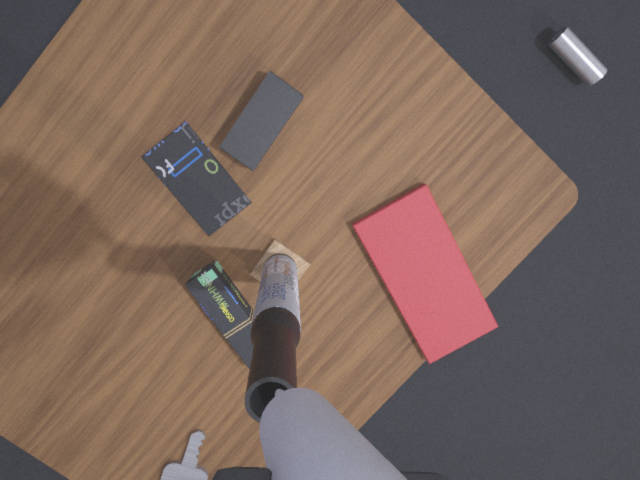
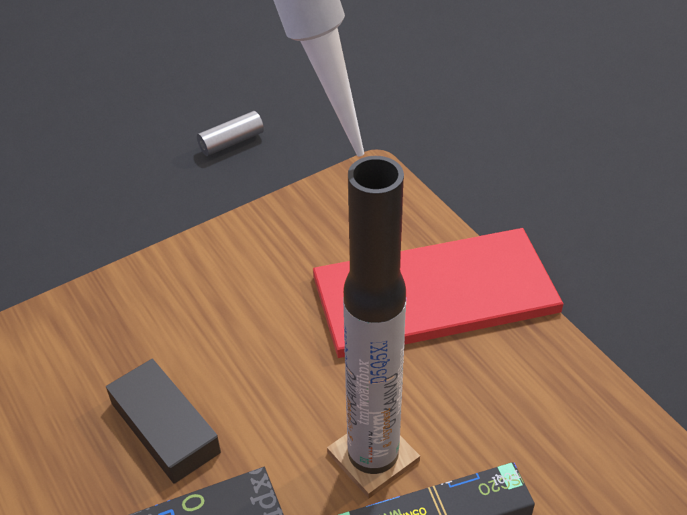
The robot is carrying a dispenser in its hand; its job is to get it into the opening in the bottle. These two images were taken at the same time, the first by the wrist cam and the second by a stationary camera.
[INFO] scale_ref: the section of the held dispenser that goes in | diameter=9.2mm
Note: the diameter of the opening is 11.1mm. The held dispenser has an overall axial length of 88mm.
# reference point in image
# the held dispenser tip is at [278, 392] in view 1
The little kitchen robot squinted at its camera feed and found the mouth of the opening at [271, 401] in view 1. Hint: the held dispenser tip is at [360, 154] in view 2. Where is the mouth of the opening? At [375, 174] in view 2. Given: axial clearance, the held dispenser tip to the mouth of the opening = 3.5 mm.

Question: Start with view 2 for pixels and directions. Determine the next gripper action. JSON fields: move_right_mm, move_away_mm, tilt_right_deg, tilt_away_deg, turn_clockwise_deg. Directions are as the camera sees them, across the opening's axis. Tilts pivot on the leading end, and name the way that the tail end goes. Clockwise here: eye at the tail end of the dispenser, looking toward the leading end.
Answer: {"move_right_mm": 3.7, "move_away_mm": -3.2, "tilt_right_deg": 17, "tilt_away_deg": -12, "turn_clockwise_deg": 0}
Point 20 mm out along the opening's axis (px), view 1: [267, 451]
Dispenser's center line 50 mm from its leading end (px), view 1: [313, 454]
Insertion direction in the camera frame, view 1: [-0.06, -0.21, 0.98]
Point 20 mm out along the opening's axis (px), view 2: [376, 108]
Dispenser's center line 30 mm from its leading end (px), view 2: [321, 42]
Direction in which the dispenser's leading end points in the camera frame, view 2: [0.31, 0.79, 0.53]
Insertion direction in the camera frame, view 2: [0.02, 0.69, 0.73]
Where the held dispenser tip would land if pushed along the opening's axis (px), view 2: [360, 165]
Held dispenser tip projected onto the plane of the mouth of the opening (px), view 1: [279, 385]
